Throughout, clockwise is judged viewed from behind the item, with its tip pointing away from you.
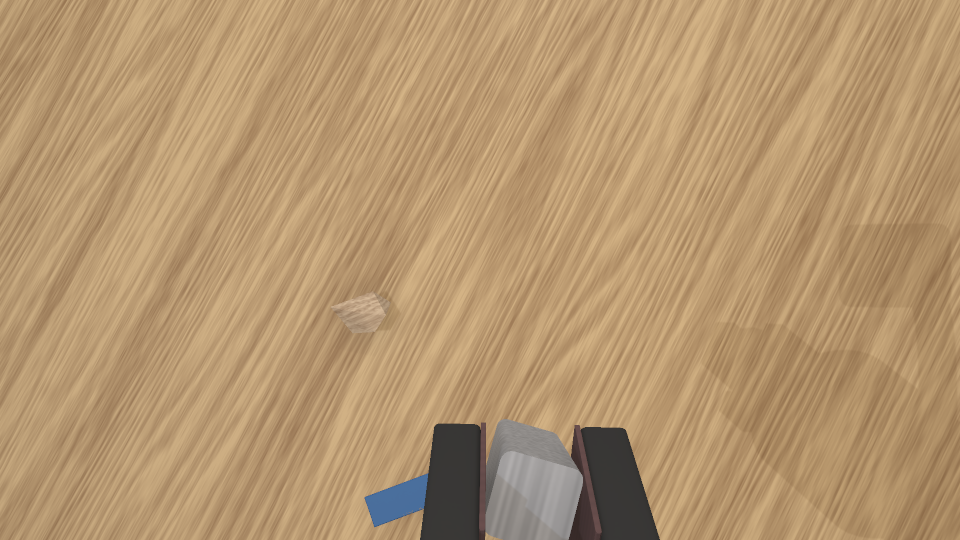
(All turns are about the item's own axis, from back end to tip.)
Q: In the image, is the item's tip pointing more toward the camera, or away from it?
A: Away
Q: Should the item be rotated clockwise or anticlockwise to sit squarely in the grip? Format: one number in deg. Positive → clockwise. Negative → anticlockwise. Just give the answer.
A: -14
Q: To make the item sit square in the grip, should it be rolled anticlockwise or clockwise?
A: Anticlockwise
